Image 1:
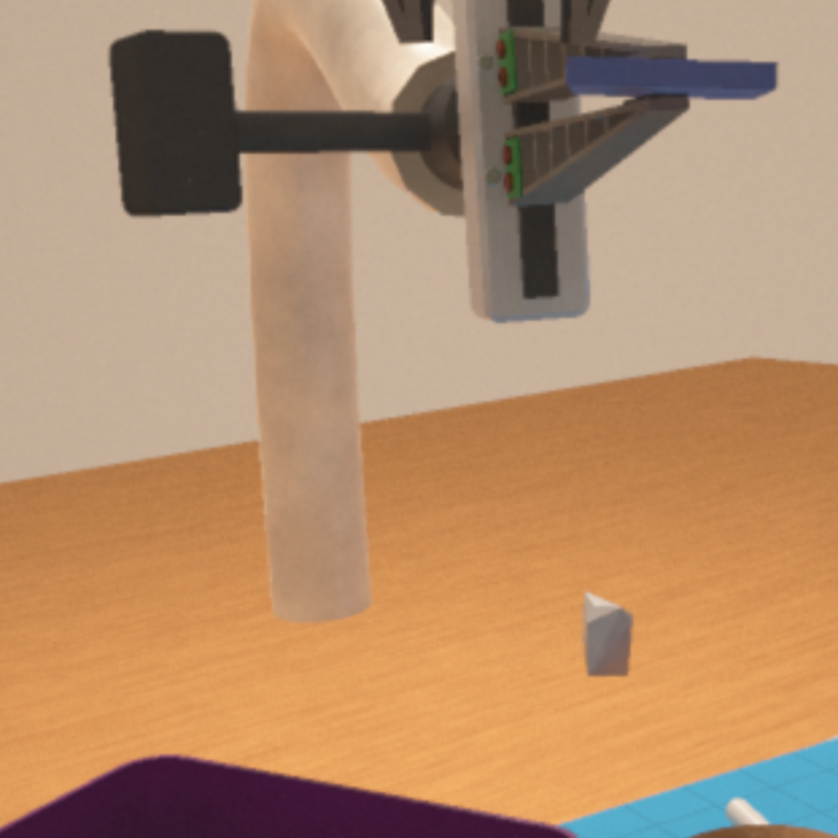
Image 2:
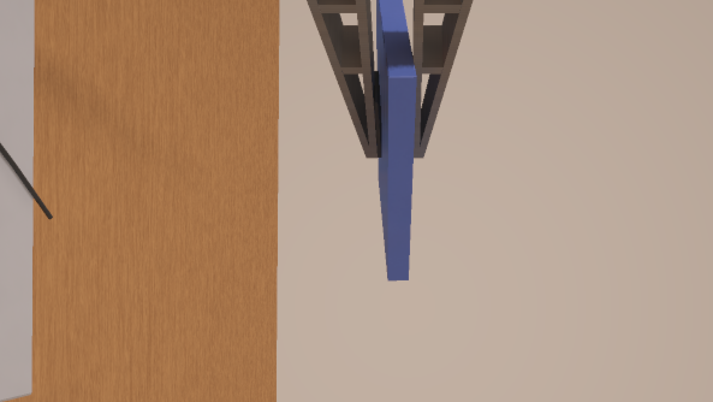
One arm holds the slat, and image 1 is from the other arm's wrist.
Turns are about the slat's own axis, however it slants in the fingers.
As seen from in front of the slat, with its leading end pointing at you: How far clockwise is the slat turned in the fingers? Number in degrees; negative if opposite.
5

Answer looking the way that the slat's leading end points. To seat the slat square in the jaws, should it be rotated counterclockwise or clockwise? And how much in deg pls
5 degrees clockwise

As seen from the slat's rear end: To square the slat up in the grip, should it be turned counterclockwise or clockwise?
clockwise
